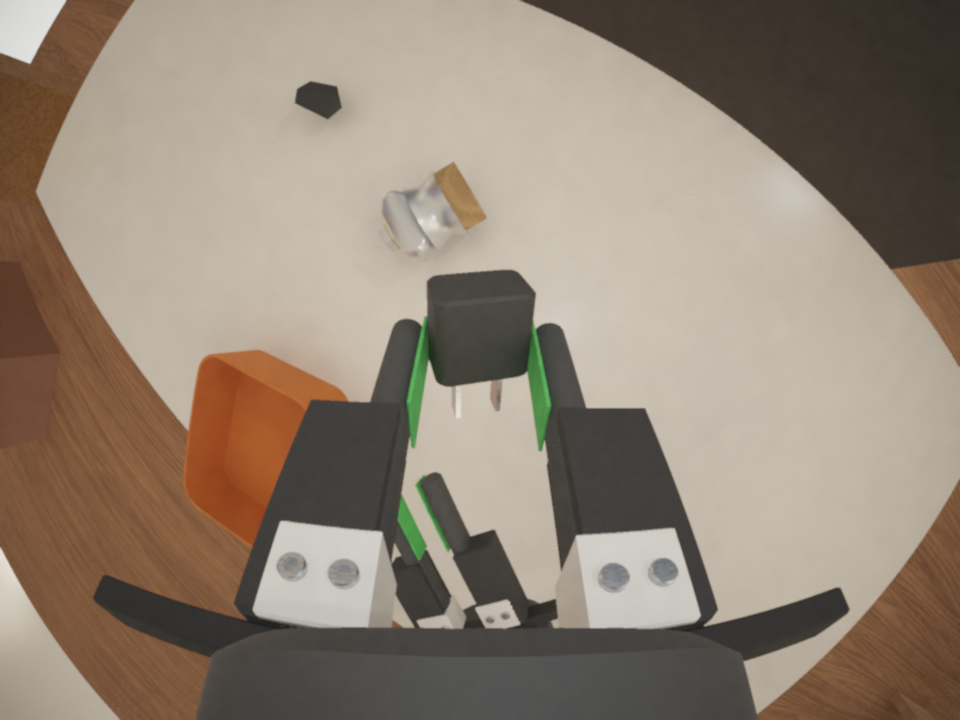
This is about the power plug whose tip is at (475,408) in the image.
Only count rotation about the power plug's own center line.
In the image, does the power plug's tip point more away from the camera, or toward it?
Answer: Away
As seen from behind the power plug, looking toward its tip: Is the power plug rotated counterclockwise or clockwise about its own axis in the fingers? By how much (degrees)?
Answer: Counterclockwise, 15 degrees
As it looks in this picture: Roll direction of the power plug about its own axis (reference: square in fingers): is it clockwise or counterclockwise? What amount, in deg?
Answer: Counterclockwise, 15 degrees
